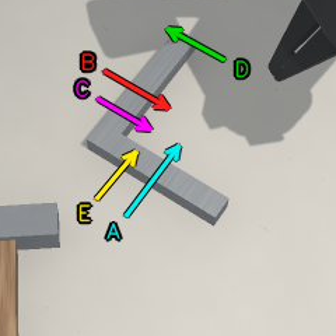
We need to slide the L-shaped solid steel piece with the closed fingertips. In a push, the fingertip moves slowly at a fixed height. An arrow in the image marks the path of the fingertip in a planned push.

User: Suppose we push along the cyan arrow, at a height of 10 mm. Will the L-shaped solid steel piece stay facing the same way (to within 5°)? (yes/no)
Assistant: no
